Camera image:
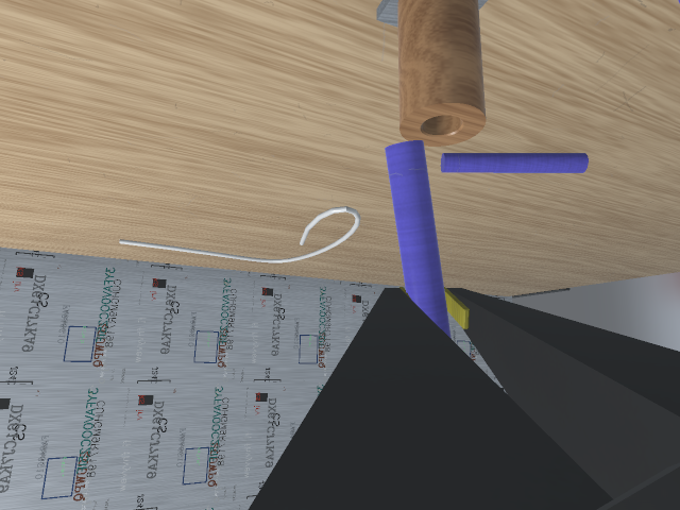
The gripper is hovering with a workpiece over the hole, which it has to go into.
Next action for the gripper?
Tilt the workpiece's tail end 6° left and 19° to the near side, pivoting on its leading end. Move the workpiece 11.3 mm right and 3.2 mm to the far side. Then push it straight in.
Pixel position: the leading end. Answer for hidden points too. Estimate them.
(404, 145)
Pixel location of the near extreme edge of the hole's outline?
(442, 116)
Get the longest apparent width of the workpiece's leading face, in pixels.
39
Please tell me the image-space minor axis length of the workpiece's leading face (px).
6
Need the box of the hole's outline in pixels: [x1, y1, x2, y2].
[421, 116, 462, 136]
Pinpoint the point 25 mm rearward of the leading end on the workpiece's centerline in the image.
(415, 227)
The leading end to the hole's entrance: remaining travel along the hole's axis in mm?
6.7 mm
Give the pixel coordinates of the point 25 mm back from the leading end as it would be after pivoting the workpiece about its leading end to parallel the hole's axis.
(405, 225)
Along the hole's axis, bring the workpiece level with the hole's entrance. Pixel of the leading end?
(403, 124)
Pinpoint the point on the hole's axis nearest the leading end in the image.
(442, 147)
